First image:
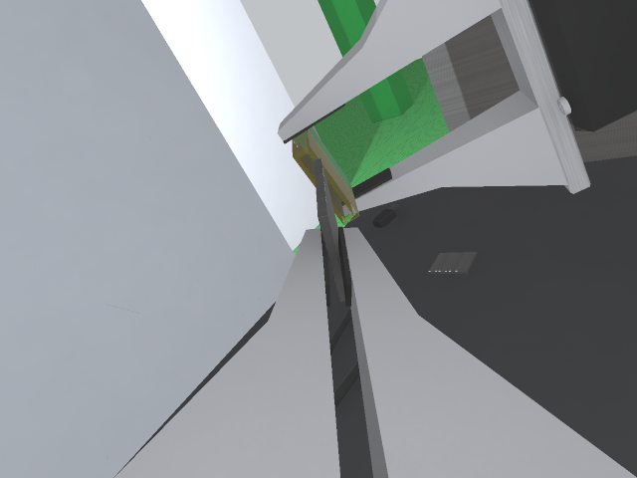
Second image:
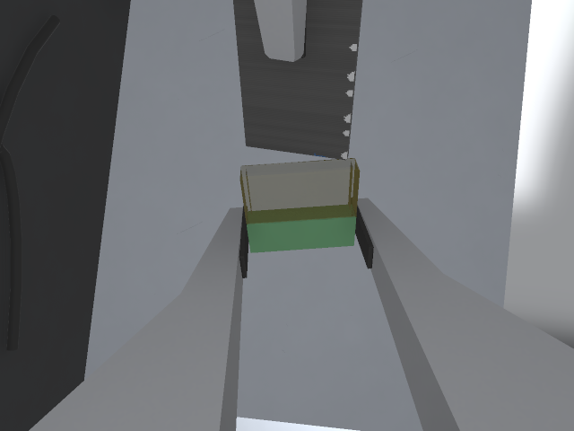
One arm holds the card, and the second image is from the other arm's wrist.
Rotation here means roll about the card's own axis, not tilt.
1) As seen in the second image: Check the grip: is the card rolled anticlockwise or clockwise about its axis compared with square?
anticlockwise
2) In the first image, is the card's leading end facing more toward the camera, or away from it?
away
